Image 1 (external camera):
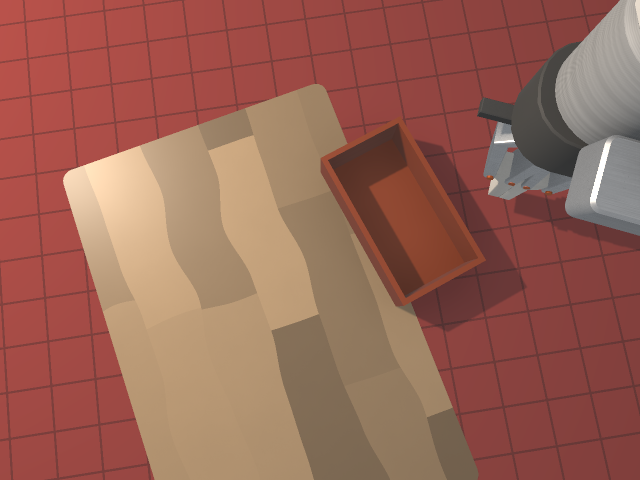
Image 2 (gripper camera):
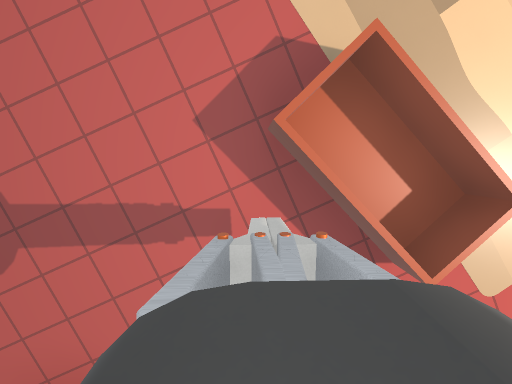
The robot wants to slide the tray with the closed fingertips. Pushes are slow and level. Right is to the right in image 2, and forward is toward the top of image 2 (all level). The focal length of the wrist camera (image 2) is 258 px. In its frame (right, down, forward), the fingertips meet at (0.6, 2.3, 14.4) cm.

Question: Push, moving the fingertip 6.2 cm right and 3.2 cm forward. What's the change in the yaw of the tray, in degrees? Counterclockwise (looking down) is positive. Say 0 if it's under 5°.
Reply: 0
